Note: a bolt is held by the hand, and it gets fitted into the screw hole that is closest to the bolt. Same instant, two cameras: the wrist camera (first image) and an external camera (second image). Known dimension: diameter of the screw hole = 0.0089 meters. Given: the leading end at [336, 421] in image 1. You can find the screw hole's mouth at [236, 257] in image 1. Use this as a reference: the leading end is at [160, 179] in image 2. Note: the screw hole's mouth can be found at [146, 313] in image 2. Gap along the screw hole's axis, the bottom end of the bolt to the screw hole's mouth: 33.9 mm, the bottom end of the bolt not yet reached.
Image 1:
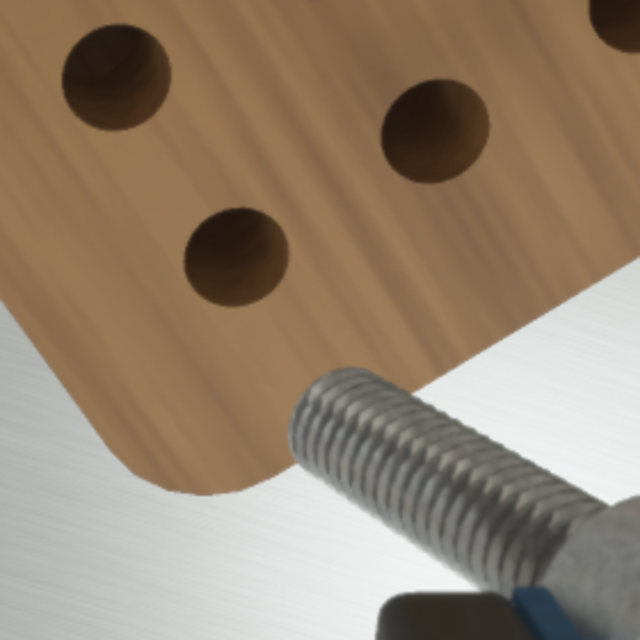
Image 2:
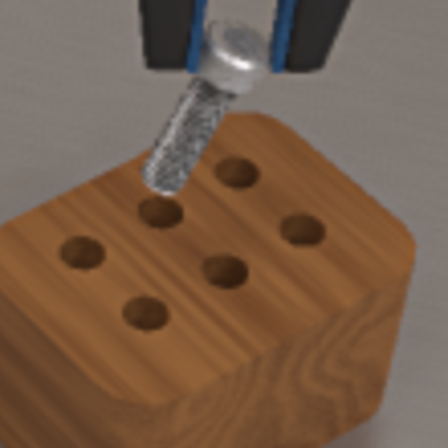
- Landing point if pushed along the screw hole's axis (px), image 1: [231, 252]
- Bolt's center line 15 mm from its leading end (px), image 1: [484, 512]

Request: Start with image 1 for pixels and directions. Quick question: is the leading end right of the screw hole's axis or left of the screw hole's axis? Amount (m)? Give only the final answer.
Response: 0.0004 m left
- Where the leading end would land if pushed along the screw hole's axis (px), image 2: [143, 311]

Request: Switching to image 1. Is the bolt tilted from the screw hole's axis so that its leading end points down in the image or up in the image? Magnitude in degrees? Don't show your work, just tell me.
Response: 3° down

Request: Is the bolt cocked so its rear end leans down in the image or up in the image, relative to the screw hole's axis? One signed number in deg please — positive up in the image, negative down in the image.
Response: 3
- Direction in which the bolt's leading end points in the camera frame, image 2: [-0.30, 0.66, 0.69]
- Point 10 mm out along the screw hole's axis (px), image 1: [262, 299]

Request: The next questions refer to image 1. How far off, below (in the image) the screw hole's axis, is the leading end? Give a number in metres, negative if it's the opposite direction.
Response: -0.0004
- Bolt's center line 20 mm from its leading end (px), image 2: [208, 96]
